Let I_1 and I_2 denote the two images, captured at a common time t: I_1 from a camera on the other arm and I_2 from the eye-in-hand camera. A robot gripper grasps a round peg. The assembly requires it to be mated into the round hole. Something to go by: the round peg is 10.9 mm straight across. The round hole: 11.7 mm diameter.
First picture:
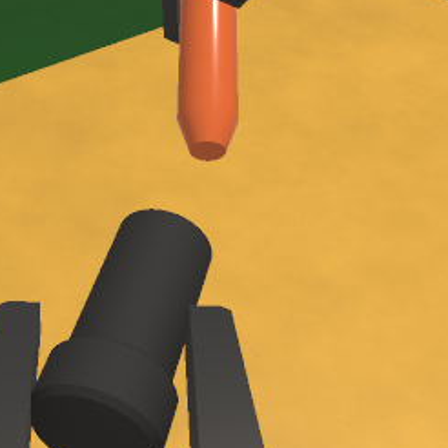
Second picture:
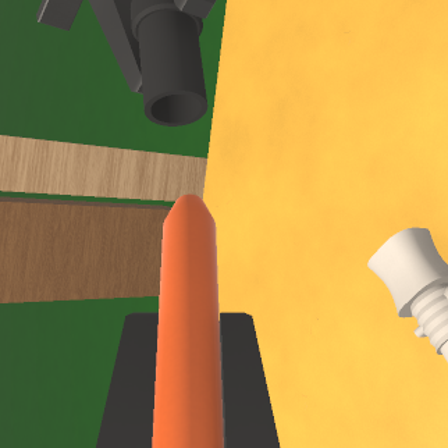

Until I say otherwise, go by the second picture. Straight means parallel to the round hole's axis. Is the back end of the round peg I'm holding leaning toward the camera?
Yes.
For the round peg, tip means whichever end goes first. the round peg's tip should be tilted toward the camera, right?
yes
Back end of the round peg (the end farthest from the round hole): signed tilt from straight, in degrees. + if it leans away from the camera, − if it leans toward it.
-21°
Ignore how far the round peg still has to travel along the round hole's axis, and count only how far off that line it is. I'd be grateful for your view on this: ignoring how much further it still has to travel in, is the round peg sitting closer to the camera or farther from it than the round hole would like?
farther
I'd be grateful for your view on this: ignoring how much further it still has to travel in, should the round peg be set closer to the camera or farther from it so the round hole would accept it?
closer
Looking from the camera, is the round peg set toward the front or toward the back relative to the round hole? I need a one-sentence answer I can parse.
It is set toward the back.
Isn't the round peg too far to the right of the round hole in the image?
Yes
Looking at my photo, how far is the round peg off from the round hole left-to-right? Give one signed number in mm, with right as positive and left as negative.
+1 mm
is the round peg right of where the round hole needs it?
yes
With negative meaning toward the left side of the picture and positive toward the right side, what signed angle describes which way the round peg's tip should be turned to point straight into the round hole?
-5°
